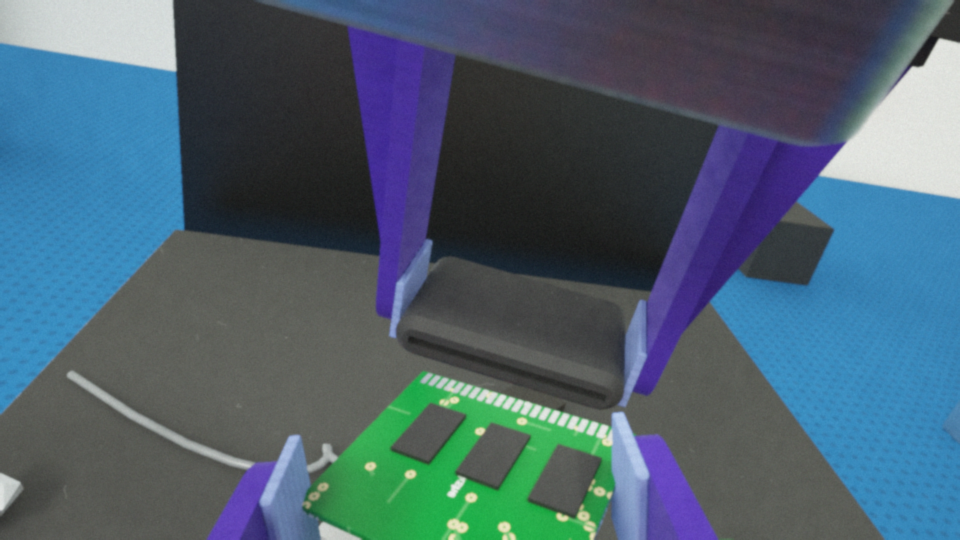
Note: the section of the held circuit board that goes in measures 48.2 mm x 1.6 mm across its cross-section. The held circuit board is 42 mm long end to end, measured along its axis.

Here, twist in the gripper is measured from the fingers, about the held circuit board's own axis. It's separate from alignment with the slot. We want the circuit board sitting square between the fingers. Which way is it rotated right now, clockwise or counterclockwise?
Right now it's rotated clockwise, by 3°.
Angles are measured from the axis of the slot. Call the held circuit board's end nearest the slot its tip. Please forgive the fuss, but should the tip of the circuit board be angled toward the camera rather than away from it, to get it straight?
No
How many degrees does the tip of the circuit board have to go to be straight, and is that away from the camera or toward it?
3°, away from the camera
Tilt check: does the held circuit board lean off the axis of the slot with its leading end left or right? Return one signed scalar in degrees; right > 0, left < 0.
+14
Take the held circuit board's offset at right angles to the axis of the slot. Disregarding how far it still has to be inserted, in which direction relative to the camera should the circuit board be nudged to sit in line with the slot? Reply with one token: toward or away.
away
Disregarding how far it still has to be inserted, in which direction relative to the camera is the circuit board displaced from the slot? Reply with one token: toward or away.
toward
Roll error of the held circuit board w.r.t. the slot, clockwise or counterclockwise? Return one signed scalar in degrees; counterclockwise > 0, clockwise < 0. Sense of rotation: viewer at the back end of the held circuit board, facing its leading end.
+13
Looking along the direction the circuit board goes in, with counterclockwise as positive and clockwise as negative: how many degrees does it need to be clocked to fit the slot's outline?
-13°
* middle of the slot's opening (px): (505, 368)
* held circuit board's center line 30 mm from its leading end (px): (450, 504)
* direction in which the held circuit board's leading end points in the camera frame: [0.46, -0.41, 0.79]
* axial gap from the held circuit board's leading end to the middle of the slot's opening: 15.7 mm
